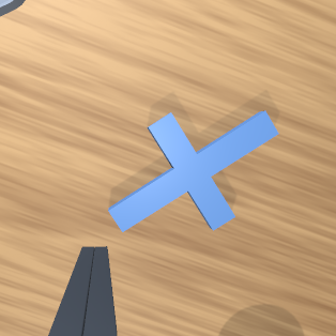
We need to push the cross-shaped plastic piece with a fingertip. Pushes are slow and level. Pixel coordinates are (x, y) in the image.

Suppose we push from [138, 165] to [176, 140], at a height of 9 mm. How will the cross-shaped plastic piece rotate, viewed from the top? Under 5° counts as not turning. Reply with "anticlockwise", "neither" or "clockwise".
clockwise
